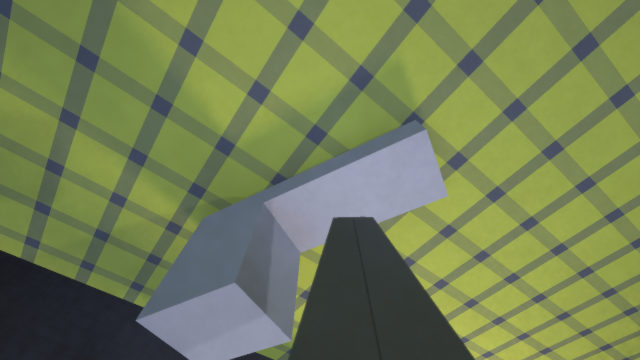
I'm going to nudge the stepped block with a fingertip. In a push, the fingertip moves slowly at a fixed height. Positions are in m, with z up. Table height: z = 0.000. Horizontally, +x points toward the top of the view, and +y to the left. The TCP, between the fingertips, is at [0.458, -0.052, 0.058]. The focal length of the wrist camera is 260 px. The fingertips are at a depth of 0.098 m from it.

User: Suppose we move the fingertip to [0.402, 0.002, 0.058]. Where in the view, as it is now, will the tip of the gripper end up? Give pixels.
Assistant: [232, 318]

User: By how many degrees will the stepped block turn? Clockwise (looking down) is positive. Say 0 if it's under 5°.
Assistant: 0
